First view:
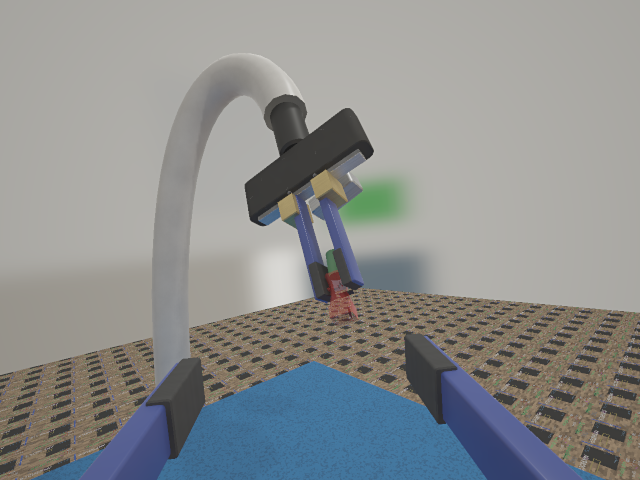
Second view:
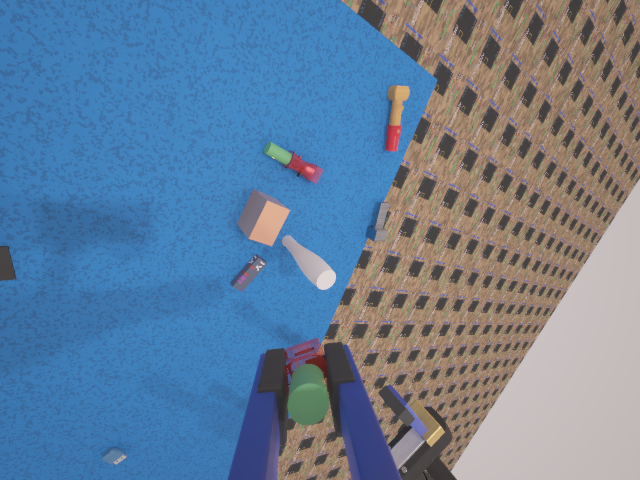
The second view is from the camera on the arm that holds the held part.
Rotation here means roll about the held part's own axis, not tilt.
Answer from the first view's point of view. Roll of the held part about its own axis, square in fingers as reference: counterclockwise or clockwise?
Clockwise
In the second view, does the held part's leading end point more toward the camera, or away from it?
Away
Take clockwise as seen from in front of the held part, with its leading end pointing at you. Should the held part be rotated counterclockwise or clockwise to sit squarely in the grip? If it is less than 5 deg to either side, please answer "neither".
Counterclockwise
